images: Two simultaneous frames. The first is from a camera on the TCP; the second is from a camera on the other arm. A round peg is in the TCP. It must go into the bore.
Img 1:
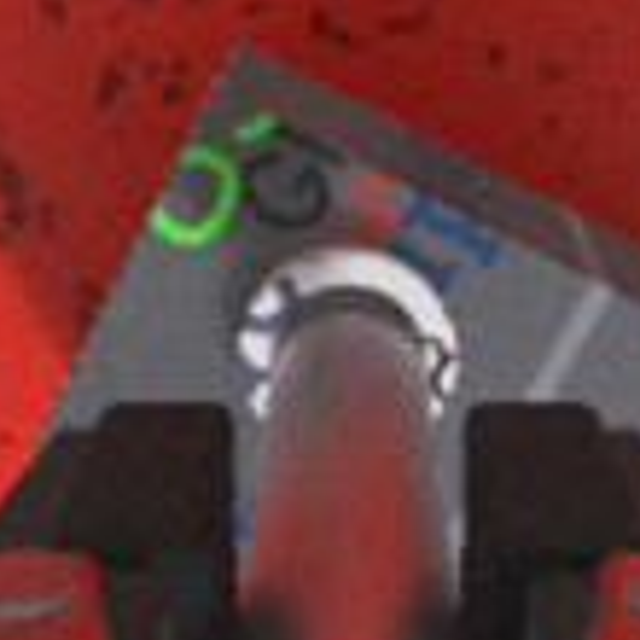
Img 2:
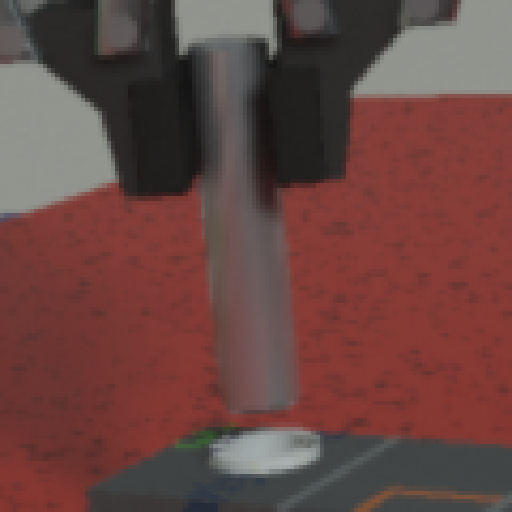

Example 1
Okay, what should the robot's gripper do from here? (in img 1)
It's lined up and straight, so push it straight in.

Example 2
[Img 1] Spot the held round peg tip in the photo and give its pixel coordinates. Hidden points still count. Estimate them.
(349, 388)

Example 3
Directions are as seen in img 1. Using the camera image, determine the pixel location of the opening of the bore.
(347, 358)

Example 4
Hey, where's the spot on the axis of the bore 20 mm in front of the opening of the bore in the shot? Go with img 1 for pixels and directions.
(347, 467)

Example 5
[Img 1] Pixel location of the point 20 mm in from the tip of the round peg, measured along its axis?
(349, 509)

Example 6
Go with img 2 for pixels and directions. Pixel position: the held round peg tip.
(260, 404)

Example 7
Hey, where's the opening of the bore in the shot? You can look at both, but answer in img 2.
(264, 444)

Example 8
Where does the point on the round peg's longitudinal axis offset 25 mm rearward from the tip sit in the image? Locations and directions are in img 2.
(244, 235)

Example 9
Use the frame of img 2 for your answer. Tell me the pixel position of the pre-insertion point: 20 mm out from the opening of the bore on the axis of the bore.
(251, 311)

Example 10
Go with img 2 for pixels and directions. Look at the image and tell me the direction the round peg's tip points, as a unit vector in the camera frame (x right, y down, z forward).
[0.10, 0.96, 0.27]

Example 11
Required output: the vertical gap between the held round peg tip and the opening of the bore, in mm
6.1

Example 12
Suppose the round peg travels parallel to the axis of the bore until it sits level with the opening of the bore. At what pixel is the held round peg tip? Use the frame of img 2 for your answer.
(264, 444)

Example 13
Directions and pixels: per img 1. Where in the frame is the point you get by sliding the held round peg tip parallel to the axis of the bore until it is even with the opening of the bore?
(349, 358)

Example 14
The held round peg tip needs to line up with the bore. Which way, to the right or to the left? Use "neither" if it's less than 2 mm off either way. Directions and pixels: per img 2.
neither
